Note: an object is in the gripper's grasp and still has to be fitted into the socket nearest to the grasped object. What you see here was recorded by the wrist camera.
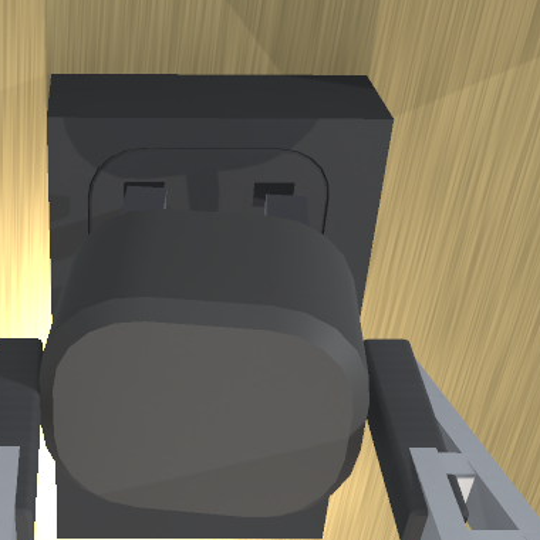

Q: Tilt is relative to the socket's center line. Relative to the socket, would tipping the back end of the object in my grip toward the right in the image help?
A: Yes
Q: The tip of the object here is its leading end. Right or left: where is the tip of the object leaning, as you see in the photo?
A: right
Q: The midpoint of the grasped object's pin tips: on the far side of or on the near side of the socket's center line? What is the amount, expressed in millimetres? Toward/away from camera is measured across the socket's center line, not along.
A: 3.4 mm to the near side
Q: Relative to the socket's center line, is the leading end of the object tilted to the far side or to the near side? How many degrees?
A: 2° to the far side
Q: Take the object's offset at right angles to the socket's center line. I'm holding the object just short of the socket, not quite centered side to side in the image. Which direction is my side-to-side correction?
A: Leftward.
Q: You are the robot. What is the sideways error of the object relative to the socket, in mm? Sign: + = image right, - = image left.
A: +0.8 mm
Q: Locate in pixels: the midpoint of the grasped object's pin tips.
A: (211, 252)
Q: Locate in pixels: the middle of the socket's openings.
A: (205, 243)
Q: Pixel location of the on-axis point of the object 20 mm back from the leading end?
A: (206, 318)
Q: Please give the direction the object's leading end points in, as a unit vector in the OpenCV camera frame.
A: [0.12, -0.54, 0.83]
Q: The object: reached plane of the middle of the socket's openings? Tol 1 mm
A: no
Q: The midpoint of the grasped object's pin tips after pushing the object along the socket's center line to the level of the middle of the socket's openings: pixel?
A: (206, 225)
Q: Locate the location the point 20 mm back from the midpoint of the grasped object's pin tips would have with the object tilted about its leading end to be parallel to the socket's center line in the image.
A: (224, 319)
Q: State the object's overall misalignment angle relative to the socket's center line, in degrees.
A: 7
